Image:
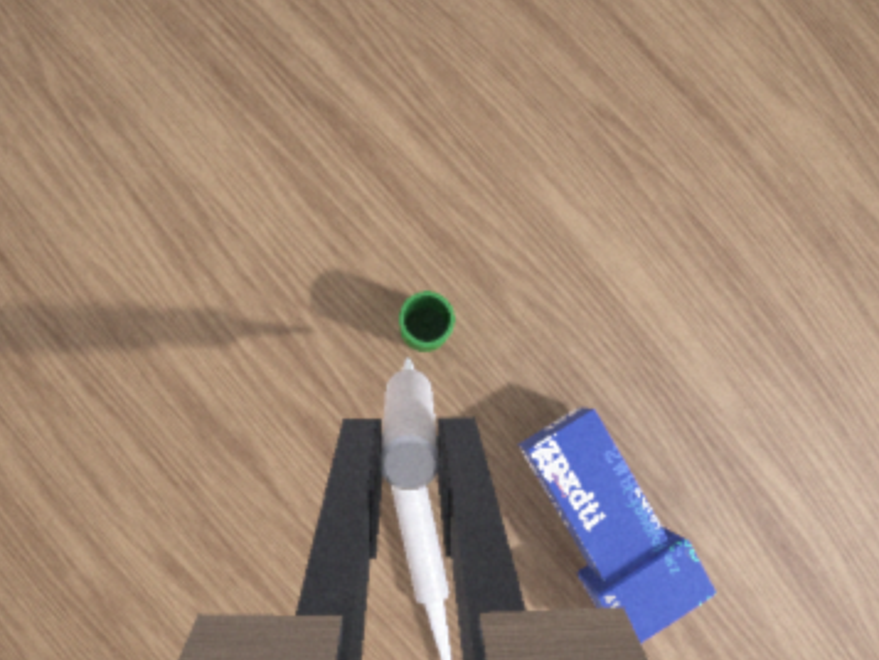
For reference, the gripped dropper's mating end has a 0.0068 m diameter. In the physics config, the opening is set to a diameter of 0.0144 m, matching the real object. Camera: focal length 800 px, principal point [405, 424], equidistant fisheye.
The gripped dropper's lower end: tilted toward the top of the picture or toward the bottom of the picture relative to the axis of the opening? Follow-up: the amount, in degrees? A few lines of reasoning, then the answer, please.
Lower end at [408, 360]
50 mm back along its center line: [408, 407]
If it were straight, that would be at [408, 352]
The difference has a component of 55.3 px toward the bottom of the picture
At about 4.15 px/mm, that's 55.3 / 4.15 = 13.3 mm
Its top leans asin(13.3 / 50) = 15° that way, so its lower end points toward the top of the picture
Answer: up, 15°

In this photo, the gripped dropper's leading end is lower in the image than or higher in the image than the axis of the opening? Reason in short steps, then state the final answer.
Lower end at [408, 360], opening at [427, 318]
Gap along the axis ≈ 1.5 mm
Pushed straight in, it lands at [408, 360]
Its miss has a component of 41.5 px toward the bottom of the picture
Scale that way ≈ 3.28 px/mm
Offset = 41.5 / 3.28 = 12.7 mm
Answer: lower

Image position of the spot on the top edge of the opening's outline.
[427, 295]

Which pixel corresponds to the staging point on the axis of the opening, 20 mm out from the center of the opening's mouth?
[428, 312]

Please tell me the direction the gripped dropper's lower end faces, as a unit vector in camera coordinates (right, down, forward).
[0.00, -0.31, 0.95]

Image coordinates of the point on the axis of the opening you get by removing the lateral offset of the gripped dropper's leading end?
[427, 318]
